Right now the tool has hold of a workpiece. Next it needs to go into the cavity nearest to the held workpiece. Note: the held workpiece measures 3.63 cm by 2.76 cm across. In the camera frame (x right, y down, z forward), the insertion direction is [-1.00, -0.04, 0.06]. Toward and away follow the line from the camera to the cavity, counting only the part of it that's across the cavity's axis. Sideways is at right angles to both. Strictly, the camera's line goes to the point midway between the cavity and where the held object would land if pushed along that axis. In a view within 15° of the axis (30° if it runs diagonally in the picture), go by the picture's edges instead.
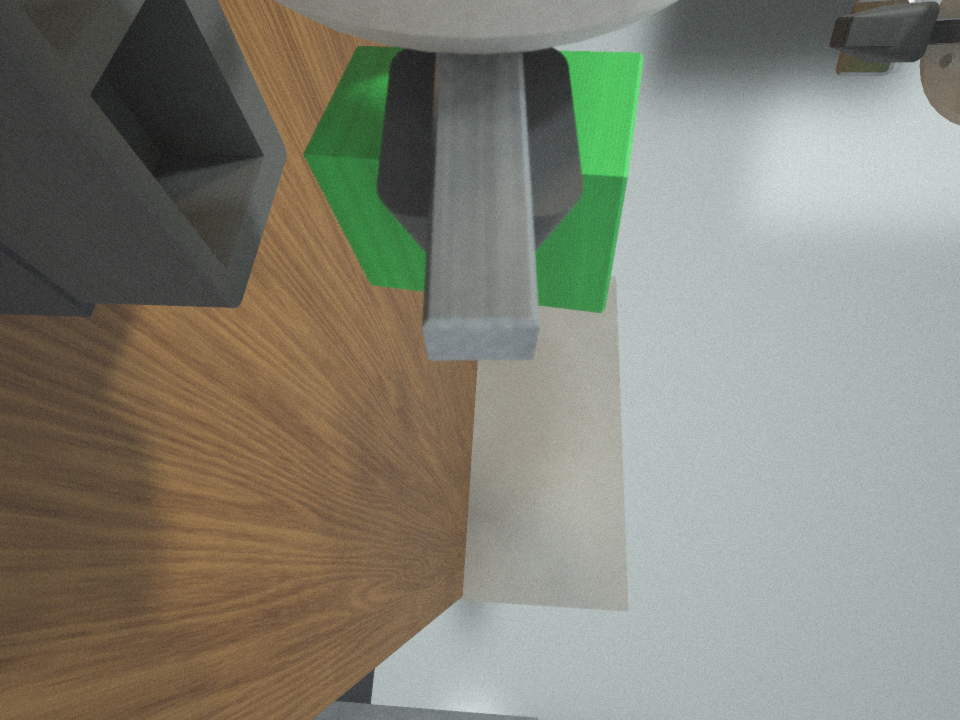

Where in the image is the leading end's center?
(362, 176)

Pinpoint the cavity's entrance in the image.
(199, 133)

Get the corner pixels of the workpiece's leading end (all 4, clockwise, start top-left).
(354, 51), (401, 191), (368, 280), (302, 154)

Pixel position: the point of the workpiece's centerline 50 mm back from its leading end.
(615, 196)

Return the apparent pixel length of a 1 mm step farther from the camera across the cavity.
2.8

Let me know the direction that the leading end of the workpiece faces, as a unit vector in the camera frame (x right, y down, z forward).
[-0.97, -0.14, 0.20]

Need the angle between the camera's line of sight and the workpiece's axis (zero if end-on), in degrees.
64 degrees

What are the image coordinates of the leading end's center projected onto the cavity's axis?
(362, 135)

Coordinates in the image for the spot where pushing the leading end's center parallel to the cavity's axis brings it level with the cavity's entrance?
(199, 173)

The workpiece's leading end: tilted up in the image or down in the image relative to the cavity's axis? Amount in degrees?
up, 3 degrees

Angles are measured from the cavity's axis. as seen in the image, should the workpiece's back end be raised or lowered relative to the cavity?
it should be raised.

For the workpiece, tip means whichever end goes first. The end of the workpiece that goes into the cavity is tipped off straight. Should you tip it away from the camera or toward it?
toward

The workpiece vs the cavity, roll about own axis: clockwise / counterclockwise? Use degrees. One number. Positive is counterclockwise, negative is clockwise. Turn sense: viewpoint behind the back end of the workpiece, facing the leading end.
0
